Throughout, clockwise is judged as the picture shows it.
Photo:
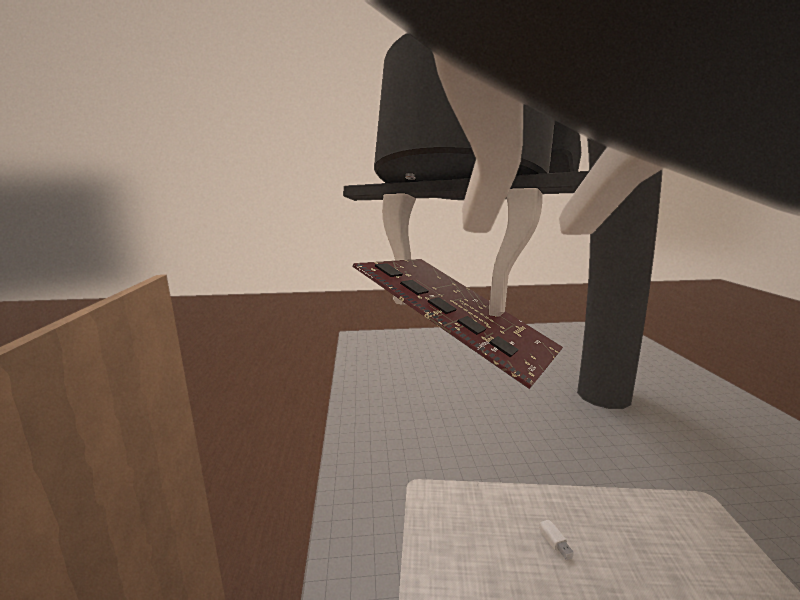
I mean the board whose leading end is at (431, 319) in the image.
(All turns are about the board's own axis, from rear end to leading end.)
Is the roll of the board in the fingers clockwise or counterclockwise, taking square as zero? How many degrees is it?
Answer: 26.0° clockwise
